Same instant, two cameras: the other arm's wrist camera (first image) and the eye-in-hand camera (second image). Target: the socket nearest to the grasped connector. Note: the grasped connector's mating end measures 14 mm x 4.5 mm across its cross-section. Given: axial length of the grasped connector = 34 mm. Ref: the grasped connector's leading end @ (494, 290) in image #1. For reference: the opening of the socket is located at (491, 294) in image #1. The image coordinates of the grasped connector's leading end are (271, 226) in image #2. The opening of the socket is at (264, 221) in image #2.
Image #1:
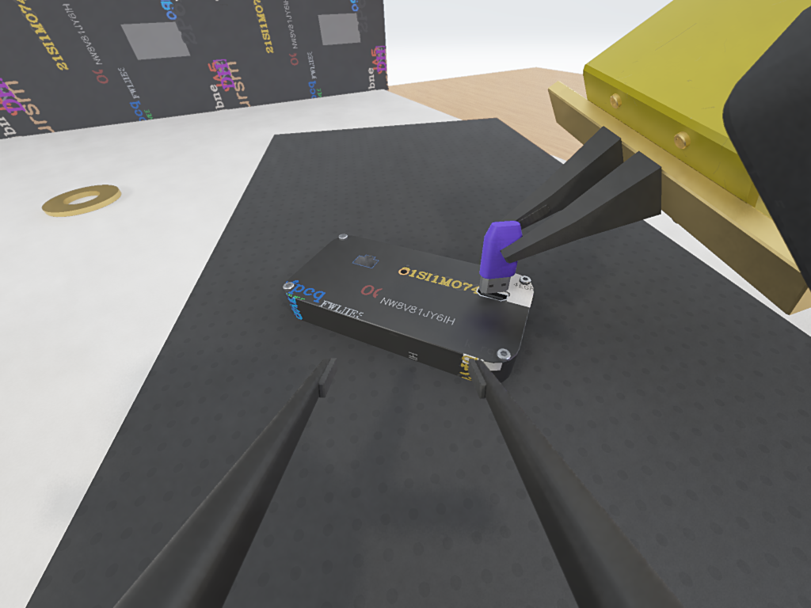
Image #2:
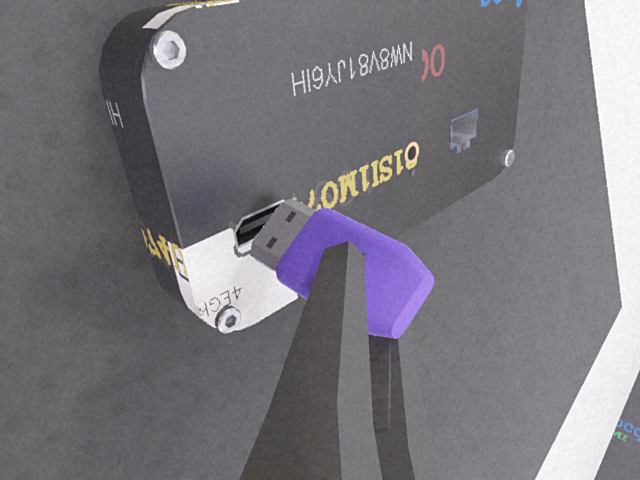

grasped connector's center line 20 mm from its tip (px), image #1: (500, 252)
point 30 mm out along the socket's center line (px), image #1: (503, 242)
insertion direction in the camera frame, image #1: [0.03, 0.72, 0.69]
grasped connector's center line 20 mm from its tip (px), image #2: (348, 270)
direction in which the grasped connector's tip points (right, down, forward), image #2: [-0.73, -0.39, 0.56]
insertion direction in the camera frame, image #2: [-0.69, -0.29, 0.67]
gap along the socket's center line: 3.0 mm
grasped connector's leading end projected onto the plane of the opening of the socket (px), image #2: (262, 222)
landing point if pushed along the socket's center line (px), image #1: (493, 295)
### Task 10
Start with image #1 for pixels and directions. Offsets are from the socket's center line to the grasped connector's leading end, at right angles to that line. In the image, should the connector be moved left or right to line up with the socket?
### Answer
Left
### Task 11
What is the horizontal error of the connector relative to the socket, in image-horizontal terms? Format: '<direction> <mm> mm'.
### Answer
right 0.7 mm
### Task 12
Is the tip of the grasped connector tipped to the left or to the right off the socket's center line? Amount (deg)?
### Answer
2° right
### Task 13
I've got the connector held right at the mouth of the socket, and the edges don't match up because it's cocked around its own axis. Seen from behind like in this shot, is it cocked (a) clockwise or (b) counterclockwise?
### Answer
b
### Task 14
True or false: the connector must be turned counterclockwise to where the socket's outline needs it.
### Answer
False
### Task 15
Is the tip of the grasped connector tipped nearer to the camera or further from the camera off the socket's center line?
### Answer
nearer
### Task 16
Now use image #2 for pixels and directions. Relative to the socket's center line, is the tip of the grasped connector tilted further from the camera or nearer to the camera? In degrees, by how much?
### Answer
8° nearer
